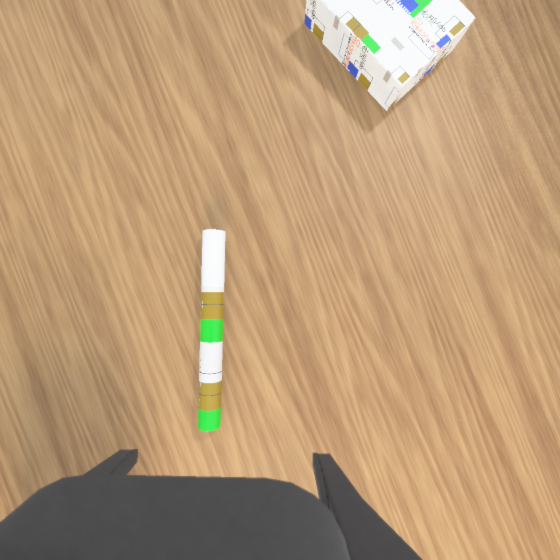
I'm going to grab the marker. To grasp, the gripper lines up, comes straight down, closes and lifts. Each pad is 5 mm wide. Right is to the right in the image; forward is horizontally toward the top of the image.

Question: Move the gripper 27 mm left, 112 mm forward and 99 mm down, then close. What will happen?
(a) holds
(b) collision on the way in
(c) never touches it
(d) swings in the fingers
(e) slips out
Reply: c

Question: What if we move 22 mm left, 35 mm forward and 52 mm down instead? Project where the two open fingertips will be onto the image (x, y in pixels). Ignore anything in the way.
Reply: (140, 342) and (263, 345)

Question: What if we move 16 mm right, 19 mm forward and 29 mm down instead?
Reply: (197, 383) and (339, 386)

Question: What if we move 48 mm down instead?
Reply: (176, 409) and (303, 411)

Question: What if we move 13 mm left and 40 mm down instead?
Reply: (145, 414) and (278, 417)

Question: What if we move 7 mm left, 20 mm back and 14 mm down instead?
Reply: (134, 484) and (292, 487)

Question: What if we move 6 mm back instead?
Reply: (138, 469) and (312, 472)

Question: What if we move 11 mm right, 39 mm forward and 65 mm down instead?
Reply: (204, 332) and (319, 334)

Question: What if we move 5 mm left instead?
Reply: (125, 455) and (299, 458)
